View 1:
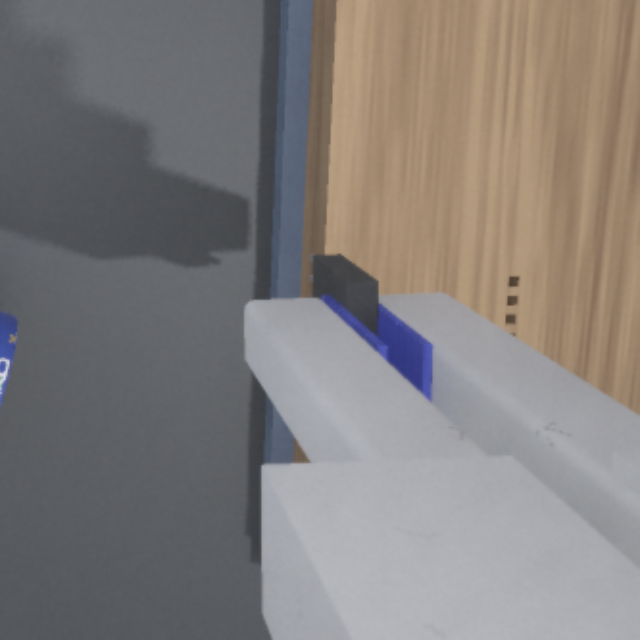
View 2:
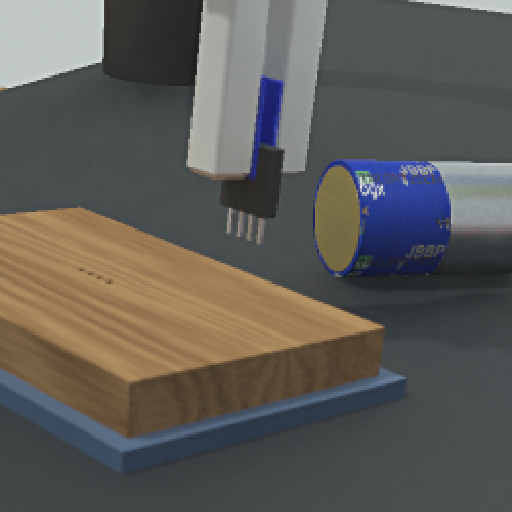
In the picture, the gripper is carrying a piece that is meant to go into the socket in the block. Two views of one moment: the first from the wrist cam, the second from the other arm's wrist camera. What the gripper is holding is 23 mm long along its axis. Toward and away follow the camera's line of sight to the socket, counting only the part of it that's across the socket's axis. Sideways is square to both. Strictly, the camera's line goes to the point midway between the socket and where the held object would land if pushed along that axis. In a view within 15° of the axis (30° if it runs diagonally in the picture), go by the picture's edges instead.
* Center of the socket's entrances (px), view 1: (511, 310)
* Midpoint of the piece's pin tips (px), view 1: (313, 287)
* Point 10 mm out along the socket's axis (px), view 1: (546, 328)
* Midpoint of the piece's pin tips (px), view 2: (244, 238)
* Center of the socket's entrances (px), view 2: (95, 275)
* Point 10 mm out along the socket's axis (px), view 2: (96, 232)
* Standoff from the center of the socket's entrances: 6.5 mm
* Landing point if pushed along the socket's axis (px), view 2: (242, 264)
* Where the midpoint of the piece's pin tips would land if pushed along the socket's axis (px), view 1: (299, 277)
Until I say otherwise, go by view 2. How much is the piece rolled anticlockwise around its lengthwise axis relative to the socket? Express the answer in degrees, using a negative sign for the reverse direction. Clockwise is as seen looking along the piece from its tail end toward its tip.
+2
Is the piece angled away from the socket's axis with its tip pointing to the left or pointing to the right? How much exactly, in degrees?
Left, 2°
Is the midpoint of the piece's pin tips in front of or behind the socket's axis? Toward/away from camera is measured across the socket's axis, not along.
Behind
